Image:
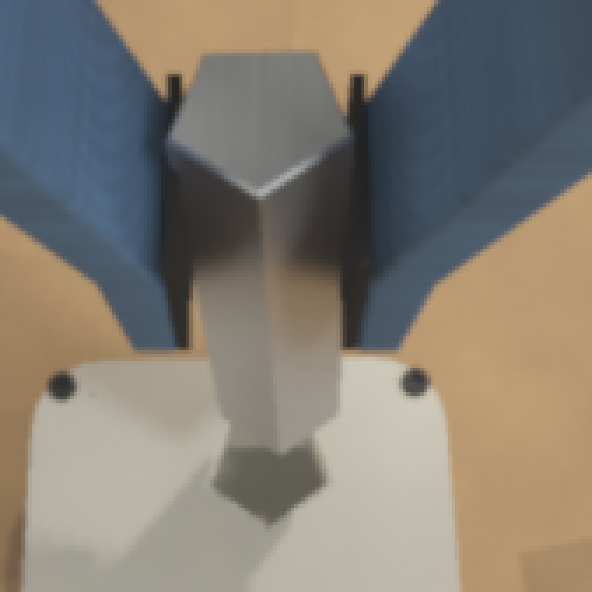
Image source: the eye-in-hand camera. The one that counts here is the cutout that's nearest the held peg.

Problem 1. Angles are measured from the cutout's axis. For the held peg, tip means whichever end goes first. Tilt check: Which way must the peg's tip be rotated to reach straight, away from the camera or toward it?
The tip must be rotated 4° away from the camera.

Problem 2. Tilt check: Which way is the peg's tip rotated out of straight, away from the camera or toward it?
The tip is rotated 4° toward the camera.

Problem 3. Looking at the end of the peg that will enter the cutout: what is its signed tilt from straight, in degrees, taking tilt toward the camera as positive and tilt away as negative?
4°

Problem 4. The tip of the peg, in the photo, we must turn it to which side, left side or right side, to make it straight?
left

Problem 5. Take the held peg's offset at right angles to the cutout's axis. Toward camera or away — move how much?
4.5 mm toward the camera.

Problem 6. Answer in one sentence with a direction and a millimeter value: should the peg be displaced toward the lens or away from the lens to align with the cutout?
It should be displaced 4.5 mm toward the lens.

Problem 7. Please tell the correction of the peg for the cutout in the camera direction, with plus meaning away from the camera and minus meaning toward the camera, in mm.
-4.5 mm
